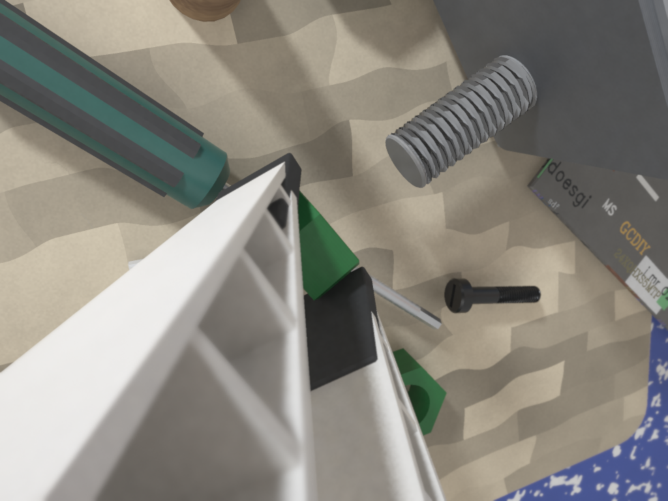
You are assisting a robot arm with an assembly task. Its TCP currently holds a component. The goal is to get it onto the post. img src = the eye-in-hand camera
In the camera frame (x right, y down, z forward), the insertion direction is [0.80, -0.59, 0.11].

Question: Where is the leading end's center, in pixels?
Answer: (325, 221)
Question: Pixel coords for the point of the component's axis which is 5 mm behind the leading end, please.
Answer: (309, 235)
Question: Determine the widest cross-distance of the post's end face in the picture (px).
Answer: 59 px
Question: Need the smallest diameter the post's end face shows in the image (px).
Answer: 18 px
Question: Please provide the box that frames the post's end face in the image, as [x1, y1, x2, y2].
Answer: [385, 138, 422, 187]
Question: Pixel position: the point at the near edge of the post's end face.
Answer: (411, 157)
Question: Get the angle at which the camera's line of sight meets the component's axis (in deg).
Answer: 89°
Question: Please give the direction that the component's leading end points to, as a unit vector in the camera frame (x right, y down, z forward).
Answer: [0.76, -0.65, 0.00]
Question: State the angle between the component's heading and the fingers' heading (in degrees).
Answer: 73°
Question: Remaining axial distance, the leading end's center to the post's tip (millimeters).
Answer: 24 mm
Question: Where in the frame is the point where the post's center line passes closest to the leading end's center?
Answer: (324, 220)
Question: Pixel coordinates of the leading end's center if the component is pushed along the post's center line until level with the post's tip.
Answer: (405, 163)
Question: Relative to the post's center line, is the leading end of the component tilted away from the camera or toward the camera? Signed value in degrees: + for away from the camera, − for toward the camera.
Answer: -6
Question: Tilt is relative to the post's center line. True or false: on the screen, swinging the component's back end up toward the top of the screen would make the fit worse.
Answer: False
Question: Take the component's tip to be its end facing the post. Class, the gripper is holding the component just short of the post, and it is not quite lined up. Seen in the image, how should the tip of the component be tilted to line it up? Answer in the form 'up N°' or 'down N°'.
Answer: down 5°
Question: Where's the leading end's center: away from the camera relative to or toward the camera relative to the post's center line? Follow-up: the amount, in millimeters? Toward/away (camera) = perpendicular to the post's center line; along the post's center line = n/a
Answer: Toward, 1 mm
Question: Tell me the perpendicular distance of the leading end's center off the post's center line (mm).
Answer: 1 mm
